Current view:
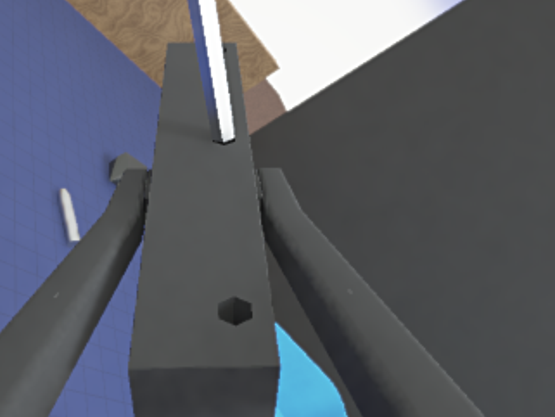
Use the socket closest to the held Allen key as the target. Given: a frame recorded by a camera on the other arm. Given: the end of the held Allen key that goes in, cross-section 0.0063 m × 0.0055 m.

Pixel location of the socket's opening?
[223, 138]
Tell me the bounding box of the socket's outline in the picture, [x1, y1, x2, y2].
[212, 132, 235, 144]
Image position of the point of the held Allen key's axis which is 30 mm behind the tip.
[204, 21]
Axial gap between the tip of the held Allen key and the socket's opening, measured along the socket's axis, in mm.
0.5 mm
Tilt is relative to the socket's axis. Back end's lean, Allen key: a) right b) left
b
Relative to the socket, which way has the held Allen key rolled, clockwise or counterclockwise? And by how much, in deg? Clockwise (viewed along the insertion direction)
Can't tell exactly from this view: probably between 12 degrees clockwise and 19 degrees counterclockwise. I'd look again from closer, or from another side.
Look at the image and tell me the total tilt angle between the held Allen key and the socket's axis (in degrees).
9 degrees
